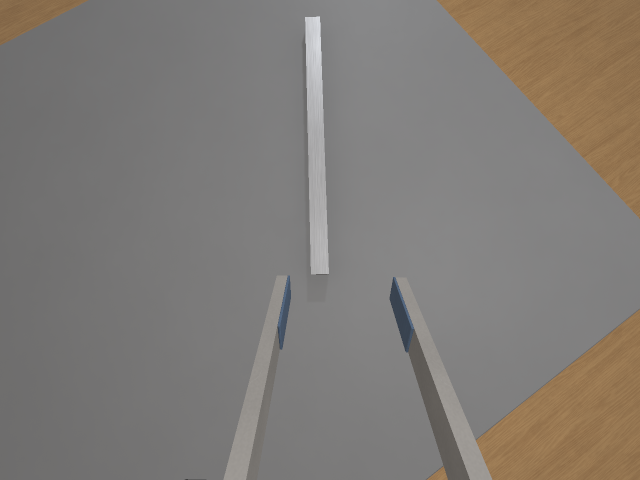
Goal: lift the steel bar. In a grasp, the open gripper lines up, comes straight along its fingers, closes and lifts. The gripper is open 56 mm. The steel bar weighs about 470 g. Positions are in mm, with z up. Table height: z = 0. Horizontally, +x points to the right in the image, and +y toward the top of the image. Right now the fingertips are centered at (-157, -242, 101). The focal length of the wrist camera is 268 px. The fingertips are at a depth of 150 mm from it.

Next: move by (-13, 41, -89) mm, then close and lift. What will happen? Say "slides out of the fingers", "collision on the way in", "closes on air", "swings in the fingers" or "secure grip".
swings in the fingers

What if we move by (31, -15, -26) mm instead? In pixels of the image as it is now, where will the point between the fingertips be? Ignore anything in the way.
(386, 310)

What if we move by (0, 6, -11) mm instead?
(339, 277)

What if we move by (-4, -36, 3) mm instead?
(334, 357)

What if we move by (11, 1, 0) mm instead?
(360, 285)

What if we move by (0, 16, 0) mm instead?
(340, 257)

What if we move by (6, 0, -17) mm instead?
(348, 287)

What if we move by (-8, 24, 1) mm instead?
(326, 243)

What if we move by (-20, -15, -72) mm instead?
(310, 306)
